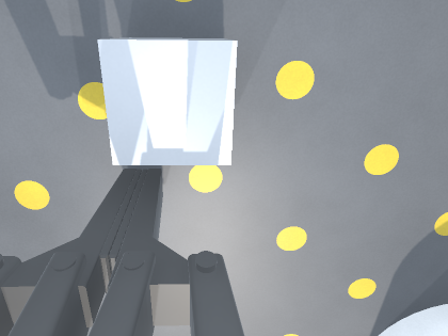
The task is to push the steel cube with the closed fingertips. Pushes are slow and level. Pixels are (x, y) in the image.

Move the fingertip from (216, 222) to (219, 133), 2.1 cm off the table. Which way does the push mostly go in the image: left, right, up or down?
up

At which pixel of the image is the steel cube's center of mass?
(174, 94)

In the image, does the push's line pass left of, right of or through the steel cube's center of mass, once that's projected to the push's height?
Right of it

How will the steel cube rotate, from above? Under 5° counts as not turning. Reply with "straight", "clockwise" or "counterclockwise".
counterclockwise
